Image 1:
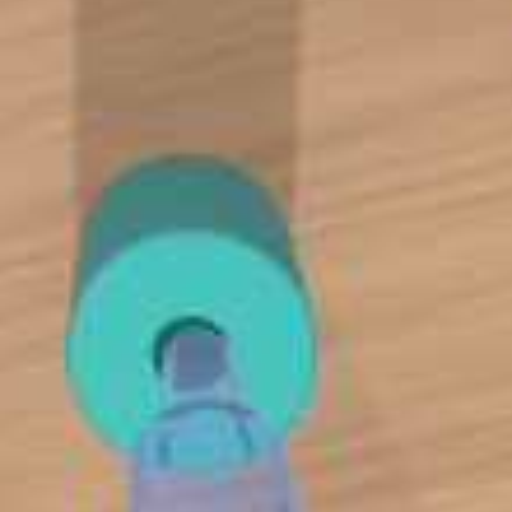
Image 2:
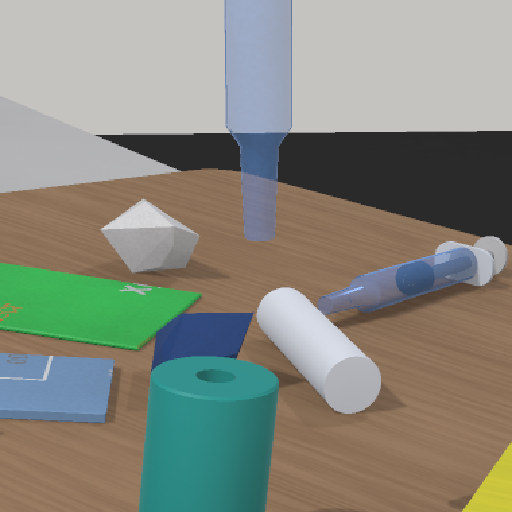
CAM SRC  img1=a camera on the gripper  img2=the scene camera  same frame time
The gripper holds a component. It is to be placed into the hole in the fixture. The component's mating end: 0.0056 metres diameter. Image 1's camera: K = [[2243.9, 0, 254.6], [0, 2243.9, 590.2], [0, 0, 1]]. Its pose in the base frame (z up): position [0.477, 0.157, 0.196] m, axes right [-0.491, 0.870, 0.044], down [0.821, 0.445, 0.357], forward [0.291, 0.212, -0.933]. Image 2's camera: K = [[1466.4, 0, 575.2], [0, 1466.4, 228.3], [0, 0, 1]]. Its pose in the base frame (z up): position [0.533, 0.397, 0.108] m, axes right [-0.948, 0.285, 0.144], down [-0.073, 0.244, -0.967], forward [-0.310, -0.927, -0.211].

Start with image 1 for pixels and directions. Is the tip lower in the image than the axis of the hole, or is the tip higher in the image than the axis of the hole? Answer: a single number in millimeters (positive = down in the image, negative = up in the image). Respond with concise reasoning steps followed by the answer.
Tip at (198, 360), hole at (191, 354)
Gap along the axis ≈ 21.6 mm
Pushed straight in, it lands at (192, 285)
Its miss has a component of 69.1 px up in the image
Scale that way ≈ 13.05 px/mm
Offset = 69.1 / 13.05 = 5.3 mm
Answer: -5.3
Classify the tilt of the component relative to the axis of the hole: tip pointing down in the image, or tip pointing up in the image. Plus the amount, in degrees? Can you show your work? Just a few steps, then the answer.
Tip at (198, 360)
20 mm back along its center line: (209, 494)
If it were straight, that would be at (205, 452)
The difference has a component of 42.7 px down in the image
At about 16.59 px/mm, that's 42.7 / 16.59 = 2.6 mm
Its back end leans asin(2.6 / 20) = 7° that way, so its tip points up in the image
Answer: up, 7 deg
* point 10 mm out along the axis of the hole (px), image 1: (193, 390)
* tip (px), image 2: (259, 236)
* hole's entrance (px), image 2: (215, 376)
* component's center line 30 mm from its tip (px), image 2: (258, 40)
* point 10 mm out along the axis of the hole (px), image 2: (221, 313)
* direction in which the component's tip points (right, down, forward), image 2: [-0.06, 0.95, 0.31]
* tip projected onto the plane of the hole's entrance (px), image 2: (245, 371)
